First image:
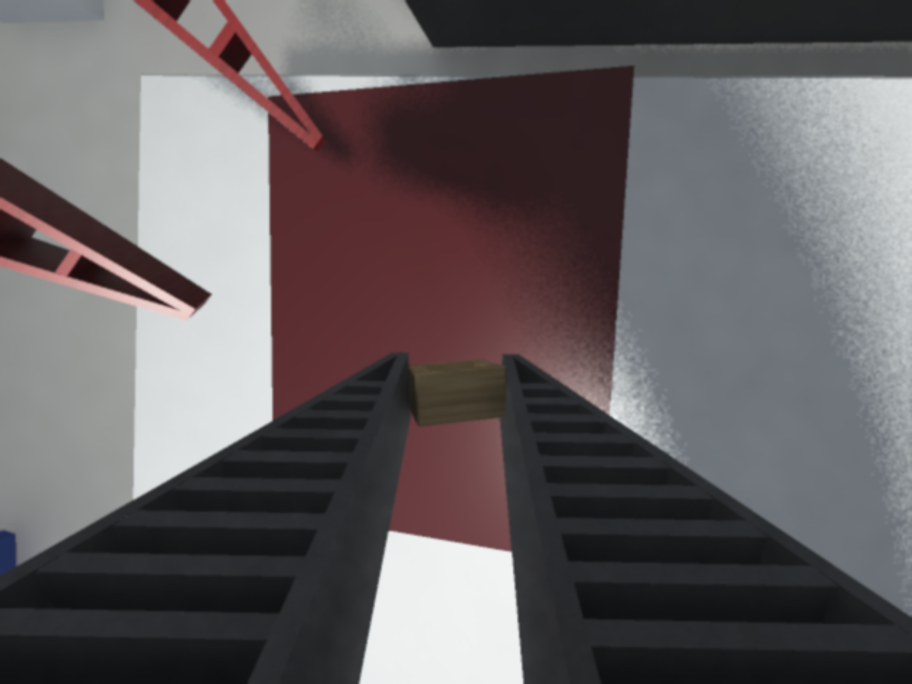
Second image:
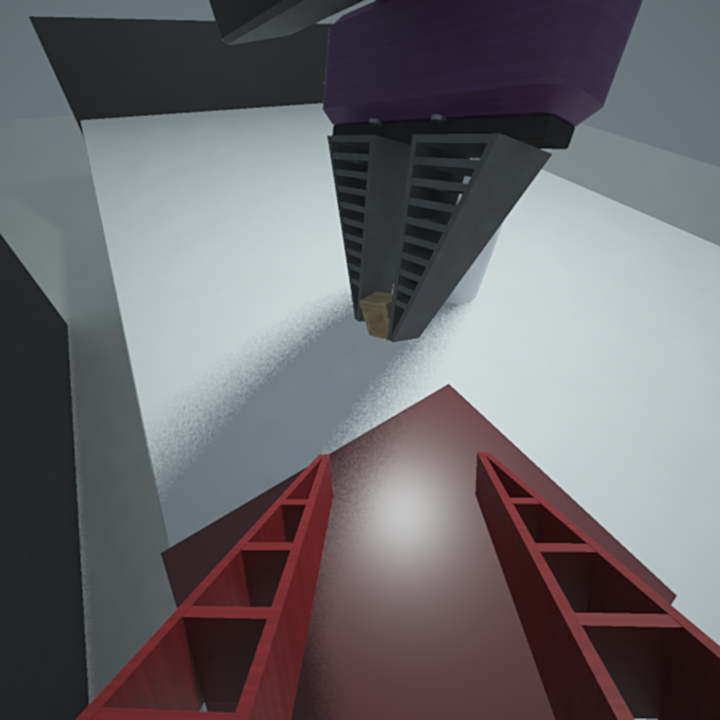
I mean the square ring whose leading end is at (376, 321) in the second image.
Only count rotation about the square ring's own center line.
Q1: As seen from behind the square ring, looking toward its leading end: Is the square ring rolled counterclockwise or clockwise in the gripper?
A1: clockwise

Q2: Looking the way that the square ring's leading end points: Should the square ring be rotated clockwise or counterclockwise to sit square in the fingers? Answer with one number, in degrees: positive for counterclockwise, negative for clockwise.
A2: 13

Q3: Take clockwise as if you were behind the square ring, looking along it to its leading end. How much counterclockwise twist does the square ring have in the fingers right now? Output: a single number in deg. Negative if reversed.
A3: -13

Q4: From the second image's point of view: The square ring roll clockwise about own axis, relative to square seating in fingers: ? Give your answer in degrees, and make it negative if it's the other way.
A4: -13
